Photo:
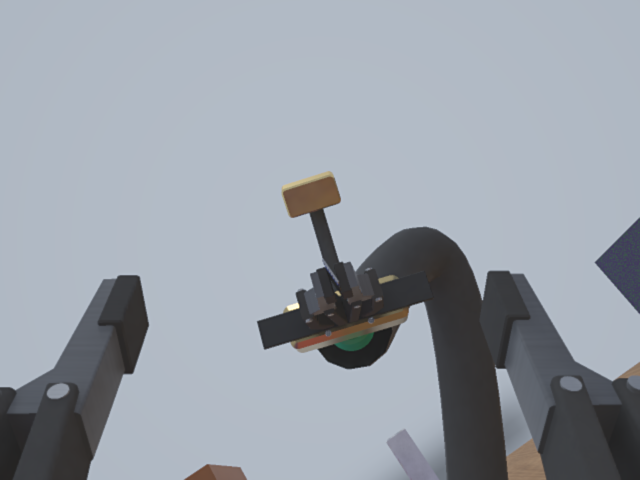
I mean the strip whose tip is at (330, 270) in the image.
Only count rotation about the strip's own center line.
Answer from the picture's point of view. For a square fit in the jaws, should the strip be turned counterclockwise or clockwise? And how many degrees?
clockwise, 17 degrees
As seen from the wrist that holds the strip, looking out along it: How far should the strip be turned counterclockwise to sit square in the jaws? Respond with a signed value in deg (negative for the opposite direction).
17
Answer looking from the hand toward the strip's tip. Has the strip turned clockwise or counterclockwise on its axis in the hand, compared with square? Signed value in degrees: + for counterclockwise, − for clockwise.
-17
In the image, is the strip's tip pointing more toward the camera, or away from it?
toward
